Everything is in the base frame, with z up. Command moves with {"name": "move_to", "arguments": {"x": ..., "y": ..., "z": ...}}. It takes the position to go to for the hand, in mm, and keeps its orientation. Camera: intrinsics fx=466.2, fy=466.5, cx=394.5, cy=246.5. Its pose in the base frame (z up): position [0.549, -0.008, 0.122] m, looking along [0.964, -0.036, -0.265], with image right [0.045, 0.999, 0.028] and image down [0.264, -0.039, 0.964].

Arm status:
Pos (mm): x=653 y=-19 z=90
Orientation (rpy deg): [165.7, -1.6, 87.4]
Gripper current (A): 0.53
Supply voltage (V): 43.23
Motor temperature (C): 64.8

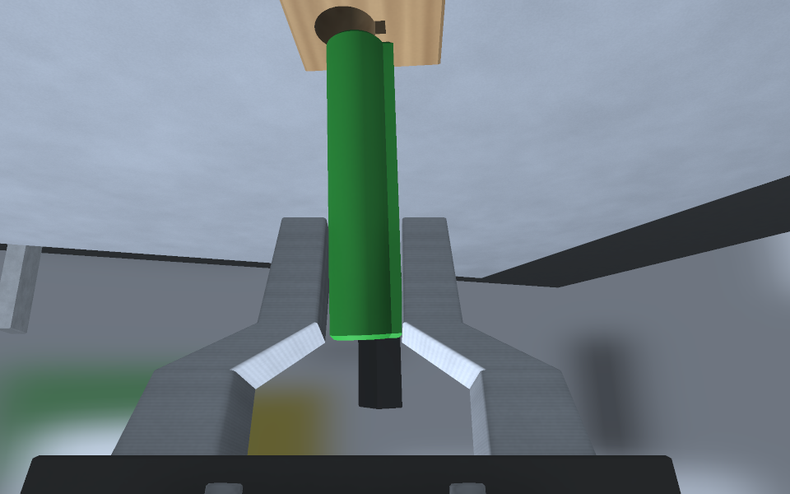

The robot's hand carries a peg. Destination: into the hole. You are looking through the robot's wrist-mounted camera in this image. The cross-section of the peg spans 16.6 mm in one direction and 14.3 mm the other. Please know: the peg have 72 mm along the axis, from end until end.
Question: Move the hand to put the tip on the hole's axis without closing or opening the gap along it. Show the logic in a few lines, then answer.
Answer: Now at x=653 y=-19 z=90
Move by x=-3 y=-2 z=0
x: 653 - 3 = 650
y: -19 - 2 = -21
z: 90 + 0 = 90
=> {"name": "move_to", "arguments": {"x": 650, "y": -21, "z": 90}}
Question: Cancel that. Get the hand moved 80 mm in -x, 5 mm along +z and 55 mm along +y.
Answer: {"name": "move_to", "arguments": {"x": 573, "y": 36, "z": 95}}
